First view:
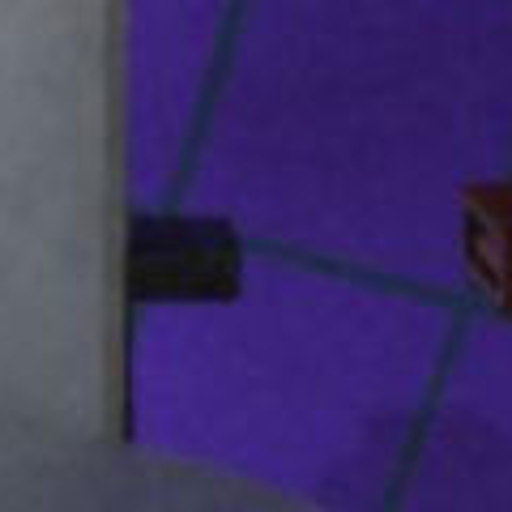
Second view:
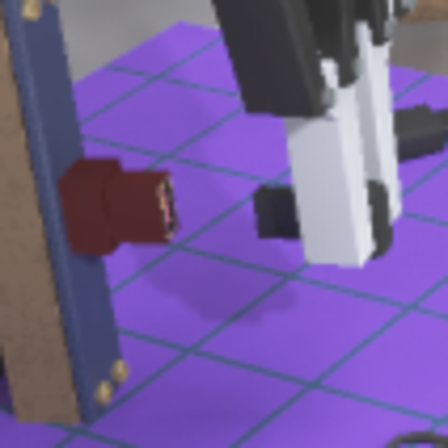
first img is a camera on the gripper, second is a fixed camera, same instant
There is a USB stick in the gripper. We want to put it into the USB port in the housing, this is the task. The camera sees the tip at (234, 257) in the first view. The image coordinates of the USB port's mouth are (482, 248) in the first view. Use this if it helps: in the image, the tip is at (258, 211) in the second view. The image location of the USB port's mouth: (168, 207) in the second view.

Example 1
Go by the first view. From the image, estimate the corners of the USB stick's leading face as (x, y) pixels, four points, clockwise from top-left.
(228, 215), (242, 252), (241, 302), (227, 262)

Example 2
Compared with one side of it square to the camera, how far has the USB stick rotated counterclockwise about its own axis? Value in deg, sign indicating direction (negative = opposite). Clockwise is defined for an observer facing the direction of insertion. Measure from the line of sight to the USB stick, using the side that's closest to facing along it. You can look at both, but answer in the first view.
-16

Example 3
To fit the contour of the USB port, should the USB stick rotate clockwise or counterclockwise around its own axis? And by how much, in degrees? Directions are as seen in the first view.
clockwise, 1°

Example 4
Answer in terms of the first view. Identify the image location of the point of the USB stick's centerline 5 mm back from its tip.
(178, 257)

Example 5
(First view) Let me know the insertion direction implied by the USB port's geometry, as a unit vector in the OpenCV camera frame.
[1.00, -0.05, 0.01]

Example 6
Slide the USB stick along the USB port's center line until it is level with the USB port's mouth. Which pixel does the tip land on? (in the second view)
(167, 208)

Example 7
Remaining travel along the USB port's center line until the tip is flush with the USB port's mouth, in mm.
22.5 mm

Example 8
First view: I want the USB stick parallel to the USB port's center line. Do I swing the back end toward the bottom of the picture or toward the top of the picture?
down

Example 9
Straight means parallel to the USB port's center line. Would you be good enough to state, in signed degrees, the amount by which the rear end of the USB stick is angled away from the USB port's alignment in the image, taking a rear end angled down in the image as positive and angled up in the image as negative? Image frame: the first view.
-3°

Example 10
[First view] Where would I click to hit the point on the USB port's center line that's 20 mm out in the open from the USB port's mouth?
(262, 263)

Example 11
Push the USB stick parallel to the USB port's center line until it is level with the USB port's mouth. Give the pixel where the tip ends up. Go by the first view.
(482, 241)

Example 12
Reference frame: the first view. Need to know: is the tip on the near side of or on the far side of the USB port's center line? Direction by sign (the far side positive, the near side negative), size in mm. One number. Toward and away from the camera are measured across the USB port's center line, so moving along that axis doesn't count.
-0.4
